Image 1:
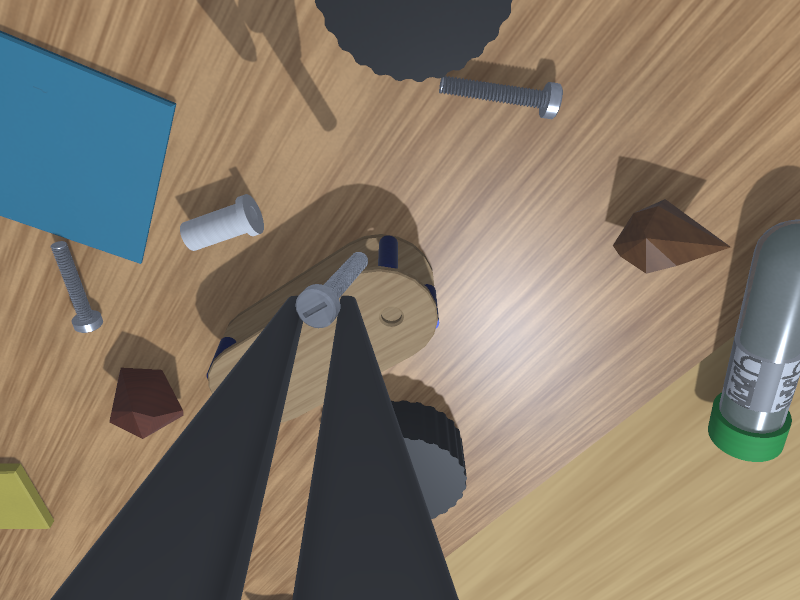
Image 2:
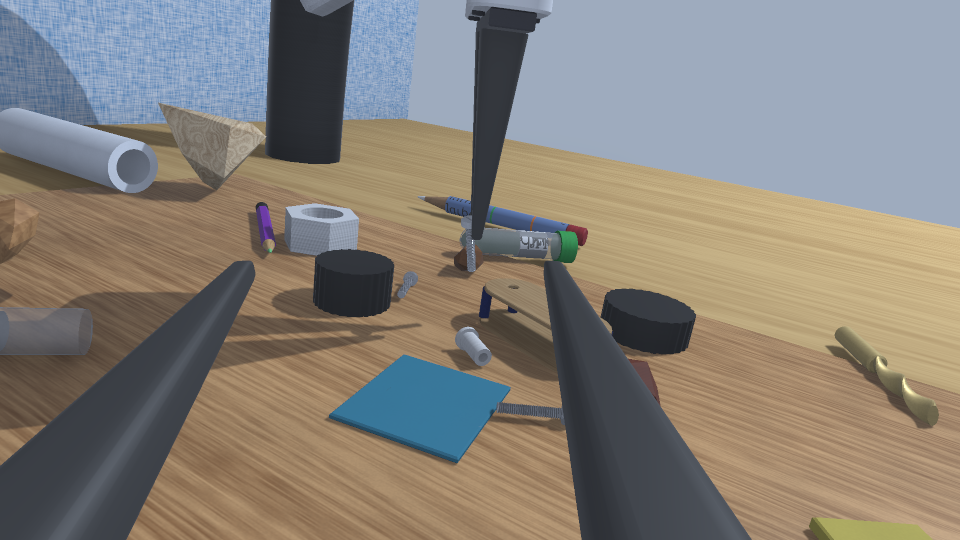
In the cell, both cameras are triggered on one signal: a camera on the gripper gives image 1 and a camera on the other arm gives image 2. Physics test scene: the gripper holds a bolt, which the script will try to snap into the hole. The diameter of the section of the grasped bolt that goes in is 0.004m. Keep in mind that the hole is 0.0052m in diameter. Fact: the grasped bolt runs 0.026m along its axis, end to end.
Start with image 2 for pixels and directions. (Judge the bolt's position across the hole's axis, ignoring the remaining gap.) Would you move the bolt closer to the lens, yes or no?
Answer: No
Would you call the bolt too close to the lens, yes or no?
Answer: Yes
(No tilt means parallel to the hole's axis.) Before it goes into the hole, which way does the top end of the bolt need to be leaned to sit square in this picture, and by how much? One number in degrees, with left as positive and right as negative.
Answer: -8°
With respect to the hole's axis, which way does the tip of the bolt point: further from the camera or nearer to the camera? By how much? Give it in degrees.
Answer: Further, 15°
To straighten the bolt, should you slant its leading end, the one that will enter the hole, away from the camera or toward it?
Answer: toward
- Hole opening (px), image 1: (391, 316)
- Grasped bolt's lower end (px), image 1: (359, 259)
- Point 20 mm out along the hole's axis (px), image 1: (390, 369)
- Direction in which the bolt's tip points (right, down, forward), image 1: [0.25, -0.40, 0.88]
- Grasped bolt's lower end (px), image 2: (471, 269)
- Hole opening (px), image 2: (512, 286)
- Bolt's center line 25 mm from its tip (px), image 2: (469, 221)
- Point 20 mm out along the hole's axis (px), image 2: (519, 246)
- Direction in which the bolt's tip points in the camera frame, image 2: [0.02, 0.84, 0.55]
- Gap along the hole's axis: 8.2 mm
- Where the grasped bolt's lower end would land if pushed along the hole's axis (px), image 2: (469, 286)
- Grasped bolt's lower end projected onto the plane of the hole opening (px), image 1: (361, 241)
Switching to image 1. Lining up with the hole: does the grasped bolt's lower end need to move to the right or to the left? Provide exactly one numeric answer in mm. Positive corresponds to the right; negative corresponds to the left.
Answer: 8.0
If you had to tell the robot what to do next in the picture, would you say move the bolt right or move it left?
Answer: I'd say move it right.
